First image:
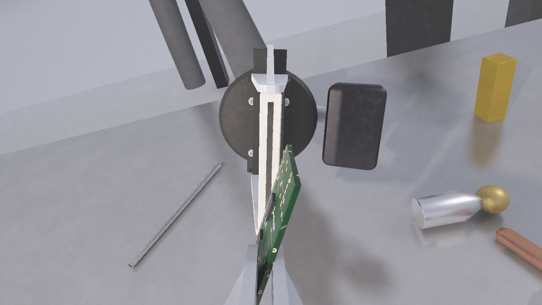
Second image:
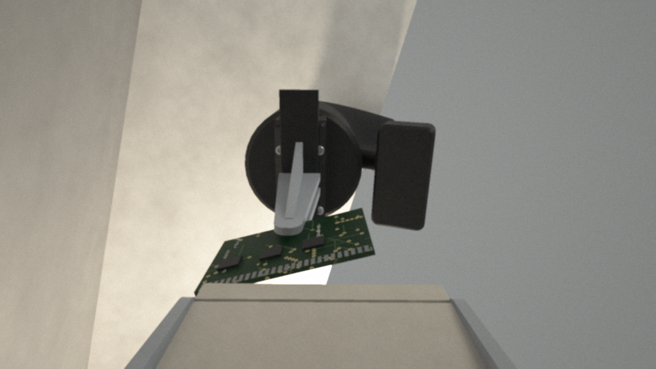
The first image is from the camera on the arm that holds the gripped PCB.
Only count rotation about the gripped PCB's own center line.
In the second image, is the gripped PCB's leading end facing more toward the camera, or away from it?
Toward

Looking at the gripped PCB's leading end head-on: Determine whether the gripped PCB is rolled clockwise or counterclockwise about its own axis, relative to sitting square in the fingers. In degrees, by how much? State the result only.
15 deg counterclockwise

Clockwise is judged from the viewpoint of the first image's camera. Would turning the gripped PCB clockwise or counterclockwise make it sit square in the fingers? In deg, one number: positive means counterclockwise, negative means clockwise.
15

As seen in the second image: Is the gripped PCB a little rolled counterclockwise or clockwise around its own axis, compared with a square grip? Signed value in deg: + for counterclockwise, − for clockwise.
15

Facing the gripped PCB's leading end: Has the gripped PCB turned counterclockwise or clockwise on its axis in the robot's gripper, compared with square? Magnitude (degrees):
15 deg counterclockwise
